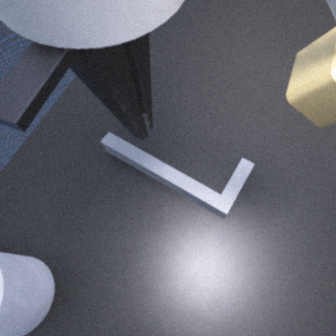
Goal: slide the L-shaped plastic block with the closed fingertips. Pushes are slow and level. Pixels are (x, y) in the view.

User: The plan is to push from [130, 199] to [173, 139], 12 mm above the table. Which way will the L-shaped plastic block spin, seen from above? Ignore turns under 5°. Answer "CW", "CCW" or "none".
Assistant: CW
